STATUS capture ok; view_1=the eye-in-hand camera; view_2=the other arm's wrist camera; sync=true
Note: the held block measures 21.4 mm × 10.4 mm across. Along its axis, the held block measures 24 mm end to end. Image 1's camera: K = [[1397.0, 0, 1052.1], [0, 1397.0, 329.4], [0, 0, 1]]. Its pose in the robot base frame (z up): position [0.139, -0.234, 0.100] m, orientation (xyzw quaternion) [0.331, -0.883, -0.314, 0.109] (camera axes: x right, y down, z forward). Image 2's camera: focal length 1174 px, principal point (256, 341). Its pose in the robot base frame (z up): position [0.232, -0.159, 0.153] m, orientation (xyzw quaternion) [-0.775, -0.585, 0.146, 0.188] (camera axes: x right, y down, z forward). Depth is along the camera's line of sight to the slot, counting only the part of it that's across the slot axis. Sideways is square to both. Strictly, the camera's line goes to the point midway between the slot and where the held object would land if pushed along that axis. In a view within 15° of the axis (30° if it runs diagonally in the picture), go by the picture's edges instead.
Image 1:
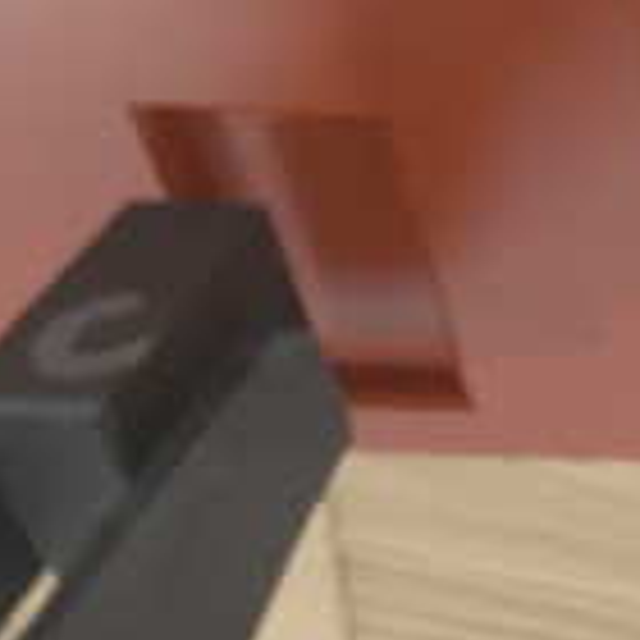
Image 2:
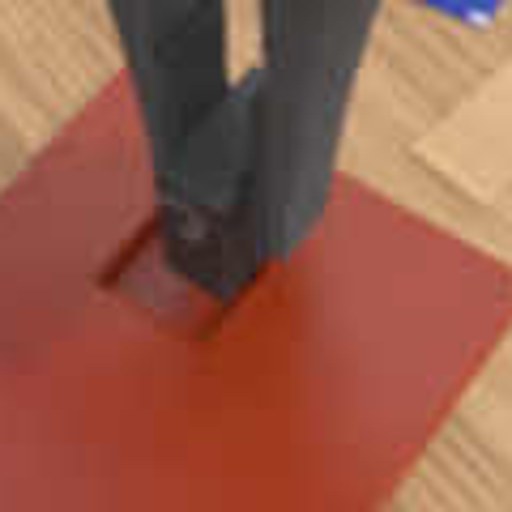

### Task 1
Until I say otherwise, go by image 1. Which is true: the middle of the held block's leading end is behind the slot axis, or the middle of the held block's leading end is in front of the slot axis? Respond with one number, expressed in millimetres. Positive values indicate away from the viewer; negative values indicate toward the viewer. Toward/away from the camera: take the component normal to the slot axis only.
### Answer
4

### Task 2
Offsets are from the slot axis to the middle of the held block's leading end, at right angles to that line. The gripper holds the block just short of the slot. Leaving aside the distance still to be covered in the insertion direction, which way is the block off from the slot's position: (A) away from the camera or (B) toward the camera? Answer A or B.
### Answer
A

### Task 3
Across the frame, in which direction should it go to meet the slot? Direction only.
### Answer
right

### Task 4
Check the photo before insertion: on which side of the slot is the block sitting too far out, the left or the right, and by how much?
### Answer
The left, 2 mm

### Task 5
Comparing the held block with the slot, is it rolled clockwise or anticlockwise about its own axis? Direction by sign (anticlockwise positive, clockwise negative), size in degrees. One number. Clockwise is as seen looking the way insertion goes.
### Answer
0

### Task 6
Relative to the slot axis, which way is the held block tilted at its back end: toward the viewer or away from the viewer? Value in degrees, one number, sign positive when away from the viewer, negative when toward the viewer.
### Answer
0
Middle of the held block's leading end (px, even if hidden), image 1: (248, 305)
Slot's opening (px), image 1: (315, 270)
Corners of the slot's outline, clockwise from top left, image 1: (143, 114), (375, 123), (462, 403), (264, 396)
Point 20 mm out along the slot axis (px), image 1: (195, 437)
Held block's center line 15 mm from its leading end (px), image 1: (153, 432)
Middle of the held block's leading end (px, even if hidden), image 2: (240, 236)
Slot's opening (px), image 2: (209, 239)
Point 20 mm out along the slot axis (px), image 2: (202, 156)
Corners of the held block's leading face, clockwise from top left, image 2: (256, 174), (305, 203), (224, 300), (174, 269)
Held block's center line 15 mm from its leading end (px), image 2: (238, 174)
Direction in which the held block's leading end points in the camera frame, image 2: [0.01, 0.46, 0.89]
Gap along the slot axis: 3 mm
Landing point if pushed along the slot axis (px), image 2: (241, 247)
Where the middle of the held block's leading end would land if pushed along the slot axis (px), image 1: (265, 283)
